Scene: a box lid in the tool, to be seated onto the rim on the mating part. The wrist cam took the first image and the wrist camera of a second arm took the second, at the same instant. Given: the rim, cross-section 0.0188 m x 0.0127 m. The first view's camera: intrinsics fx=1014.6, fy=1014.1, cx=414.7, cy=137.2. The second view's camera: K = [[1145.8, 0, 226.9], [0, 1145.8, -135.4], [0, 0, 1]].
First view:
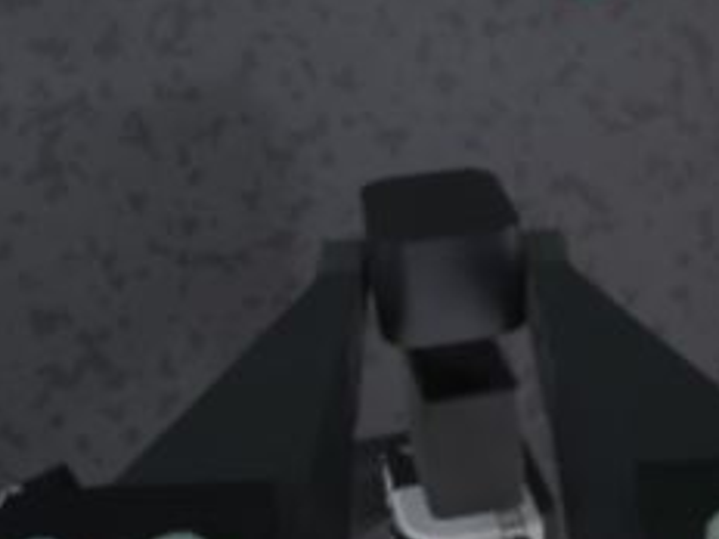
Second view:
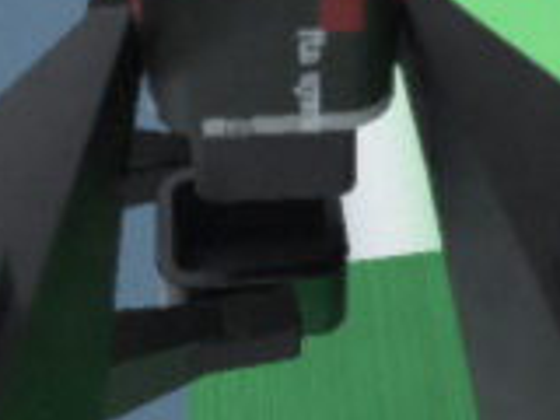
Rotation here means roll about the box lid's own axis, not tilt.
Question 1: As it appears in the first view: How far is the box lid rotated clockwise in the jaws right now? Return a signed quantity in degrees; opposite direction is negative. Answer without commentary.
-7
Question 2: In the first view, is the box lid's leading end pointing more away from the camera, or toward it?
away
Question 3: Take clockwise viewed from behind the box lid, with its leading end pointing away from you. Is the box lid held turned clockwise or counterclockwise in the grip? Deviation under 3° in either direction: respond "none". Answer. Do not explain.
counterclockwise
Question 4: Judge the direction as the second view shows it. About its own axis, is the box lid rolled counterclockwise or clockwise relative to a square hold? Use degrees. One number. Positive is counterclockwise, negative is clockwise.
-7
